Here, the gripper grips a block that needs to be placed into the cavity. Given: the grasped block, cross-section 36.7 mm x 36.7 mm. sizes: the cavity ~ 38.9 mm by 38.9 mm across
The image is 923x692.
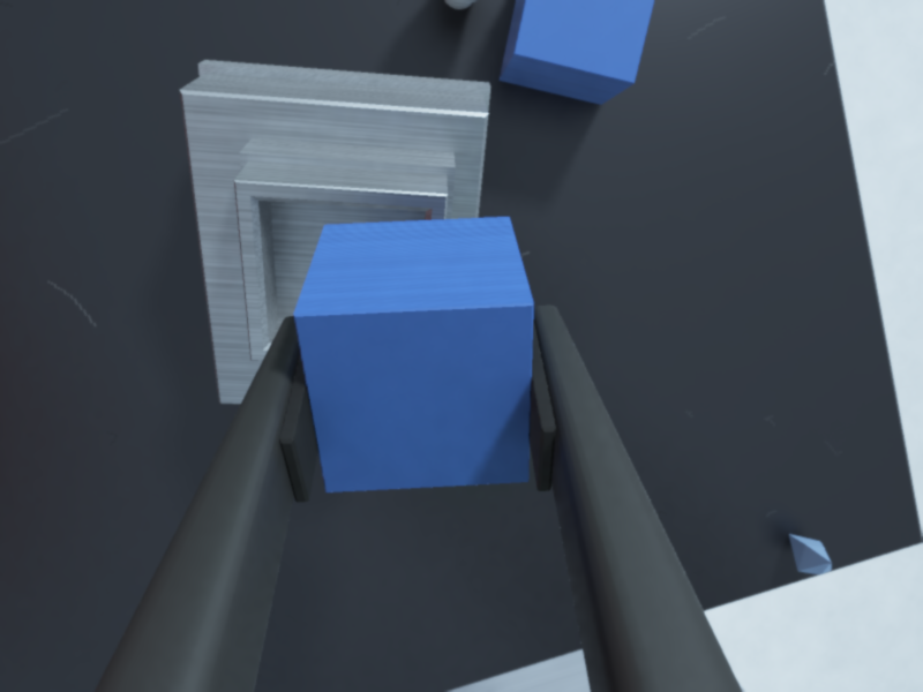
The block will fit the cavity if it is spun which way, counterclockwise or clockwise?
clockwise
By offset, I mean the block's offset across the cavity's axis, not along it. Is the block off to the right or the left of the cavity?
It's off to the right.
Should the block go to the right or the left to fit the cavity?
It should go to the left.
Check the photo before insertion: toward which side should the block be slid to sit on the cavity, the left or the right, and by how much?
The left, 19 mm
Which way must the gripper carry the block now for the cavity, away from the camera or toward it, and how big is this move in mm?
Away from the camera, 11 mm.
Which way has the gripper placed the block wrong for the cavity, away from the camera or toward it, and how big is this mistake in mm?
Toward the camera, 11 mm.
